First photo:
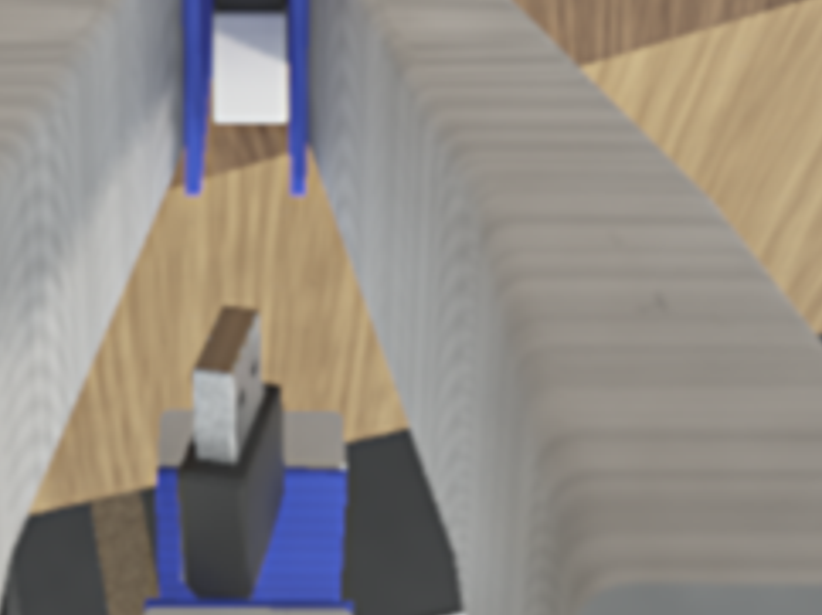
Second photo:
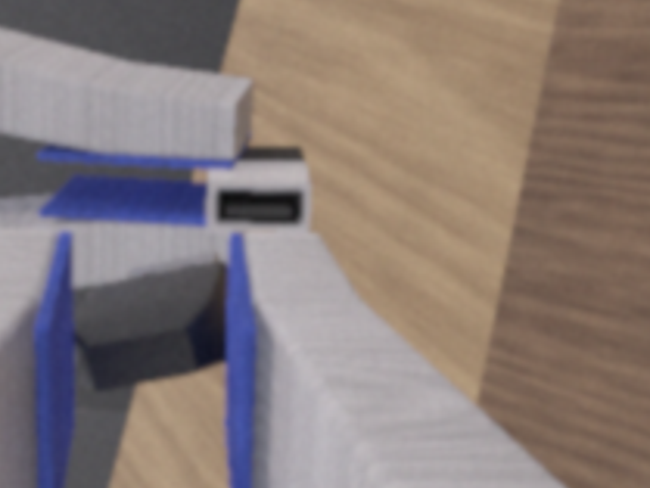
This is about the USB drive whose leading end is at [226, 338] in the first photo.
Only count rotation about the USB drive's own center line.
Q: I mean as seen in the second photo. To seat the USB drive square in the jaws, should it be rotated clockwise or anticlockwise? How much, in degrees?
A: Clockwise, 14.2°
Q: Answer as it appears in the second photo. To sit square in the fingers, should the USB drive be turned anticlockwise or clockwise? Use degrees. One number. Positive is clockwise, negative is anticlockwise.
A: 14.2
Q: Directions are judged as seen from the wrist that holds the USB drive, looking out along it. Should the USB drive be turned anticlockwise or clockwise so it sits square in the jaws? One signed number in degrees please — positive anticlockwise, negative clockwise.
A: -14.2
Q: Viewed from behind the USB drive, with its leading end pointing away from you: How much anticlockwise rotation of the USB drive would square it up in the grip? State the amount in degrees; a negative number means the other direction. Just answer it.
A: -14.2
